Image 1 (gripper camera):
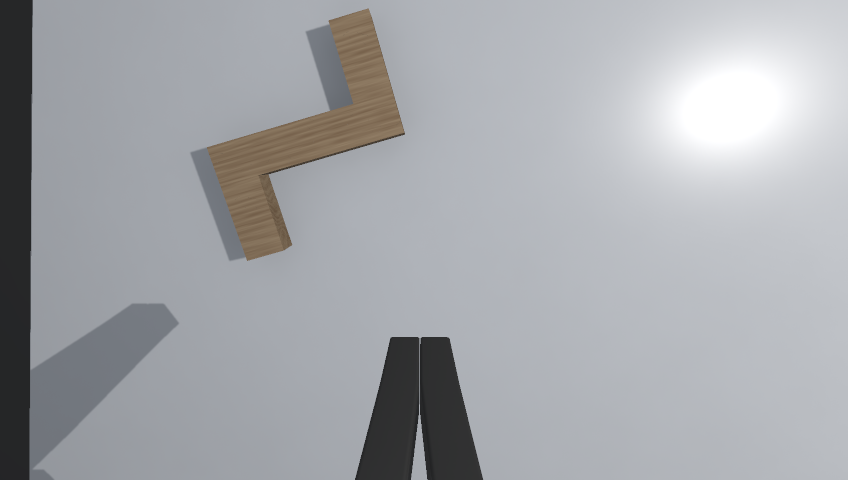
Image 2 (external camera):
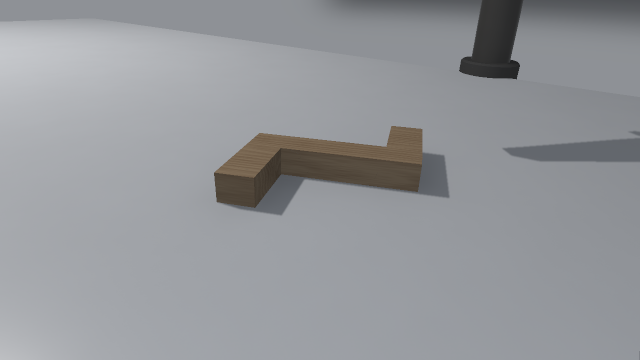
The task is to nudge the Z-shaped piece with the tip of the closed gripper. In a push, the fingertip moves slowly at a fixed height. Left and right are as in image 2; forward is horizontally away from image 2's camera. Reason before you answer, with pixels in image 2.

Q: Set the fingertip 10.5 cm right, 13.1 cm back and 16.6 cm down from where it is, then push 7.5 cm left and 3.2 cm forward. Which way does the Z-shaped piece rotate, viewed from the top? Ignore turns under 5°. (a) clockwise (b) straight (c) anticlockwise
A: Center of mass: (333, 160)
Path: (458, 184) to (337, 161)
The line of the push goes through the center of mass.
That leaves almost no lever to turn it.
Answer: b
